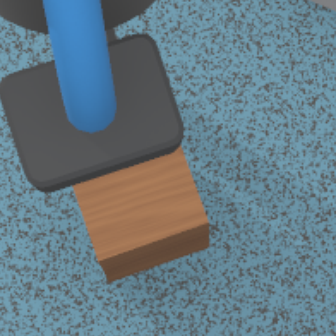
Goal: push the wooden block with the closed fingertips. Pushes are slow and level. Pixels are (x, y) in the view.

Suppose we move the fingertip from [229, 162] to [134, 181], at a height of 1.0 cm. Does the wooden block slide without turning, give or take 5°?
No.
